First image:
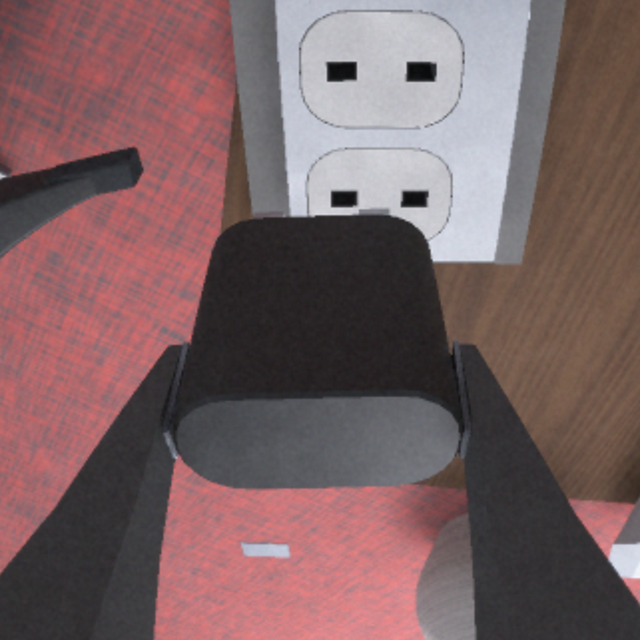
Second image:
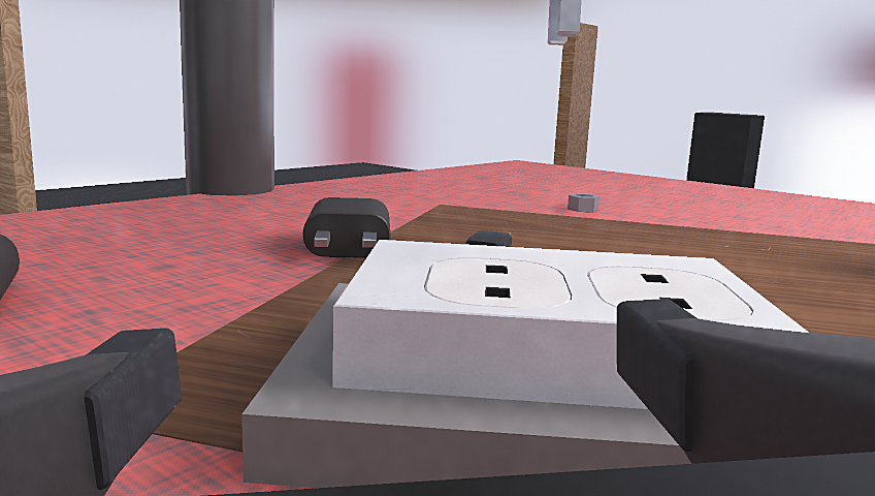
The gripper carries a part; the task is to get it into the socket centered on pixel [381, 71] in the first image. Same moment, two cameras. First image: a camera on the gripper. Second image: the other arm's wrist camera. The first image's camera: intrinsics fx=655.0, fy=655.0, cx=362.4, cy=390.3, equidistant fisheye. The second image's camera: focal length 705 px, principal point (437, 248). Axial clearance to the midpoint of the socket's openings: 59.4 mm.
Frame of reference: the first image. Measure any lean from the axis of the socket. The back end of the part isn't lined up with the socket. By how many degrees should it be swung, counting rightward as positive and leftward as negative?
-1.6°
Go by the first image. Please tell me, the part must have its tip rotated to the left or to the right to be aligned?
To the right.
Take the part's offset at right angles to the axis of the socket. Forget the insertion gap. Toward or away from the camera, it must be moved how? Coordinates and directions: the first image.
Toward the camera
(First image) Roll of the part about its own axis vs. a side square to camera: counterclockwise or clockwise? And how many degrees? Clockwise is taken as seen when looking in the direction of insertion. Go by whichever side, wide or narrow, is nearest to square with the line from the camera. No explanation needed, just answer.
Counterclockwise, 3.5°
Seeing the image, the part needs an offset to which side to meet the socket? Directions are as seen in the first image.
The right
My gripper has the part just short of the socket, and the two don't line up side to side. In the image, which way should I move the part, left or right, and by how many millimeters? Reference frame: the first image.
Right, 14.1 mm
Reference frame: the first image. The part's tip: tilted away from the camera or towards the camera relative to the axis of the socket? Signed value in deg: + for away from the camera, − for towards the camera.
1.5
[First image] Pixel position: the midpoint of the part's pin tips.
(321, 216)
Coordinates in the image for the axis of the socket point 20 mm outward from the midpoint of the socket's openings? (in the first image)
(384, 98)
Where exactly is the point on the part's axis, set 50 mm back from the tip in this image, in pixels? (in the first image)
(318, 390)
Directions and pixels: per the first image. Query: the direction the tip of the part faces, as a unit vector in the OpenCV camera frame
[-0.03, -0.73, 0.68]
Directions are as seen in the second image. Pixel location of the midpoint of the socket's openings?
(497, 280)
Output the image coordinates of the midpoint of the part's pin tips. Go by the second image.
(561, 40)
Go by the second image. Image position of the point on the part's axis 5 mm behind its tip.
(563, 16)
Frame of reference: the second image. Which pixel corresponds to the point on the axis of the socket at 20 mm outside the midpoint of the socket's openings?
(501, 203)
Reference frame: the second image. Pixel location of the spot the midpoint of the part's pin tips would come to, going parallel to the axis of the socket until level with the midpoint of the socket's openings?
(541, 298)
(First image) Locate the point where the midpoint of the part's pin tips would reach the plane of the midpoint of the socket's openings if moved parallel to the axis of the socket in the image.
(331, 104)
